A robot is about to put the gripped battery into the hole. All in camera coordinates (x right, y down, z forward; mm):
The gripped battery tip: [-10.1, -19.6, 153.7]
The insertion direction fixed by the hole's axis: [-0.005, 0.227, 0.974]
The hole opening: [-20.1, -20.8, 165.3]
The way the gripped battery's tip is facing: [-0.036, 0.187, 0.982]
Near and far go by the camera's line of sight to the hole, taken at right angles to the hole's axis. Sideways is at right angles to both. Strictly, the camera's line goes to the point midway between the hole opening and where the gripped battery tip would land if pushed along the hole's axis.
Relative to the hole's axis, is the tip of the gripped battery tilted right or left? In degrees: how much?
left, 1°
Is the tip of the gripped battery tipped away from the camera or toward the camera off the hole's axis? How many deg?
away, 3°
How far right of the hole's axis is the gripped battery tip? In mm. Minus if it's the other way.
+8.7
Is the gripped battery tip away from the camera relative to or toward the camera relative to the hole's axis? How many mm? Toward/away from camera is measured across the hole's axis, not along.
toward, 6.2 mm
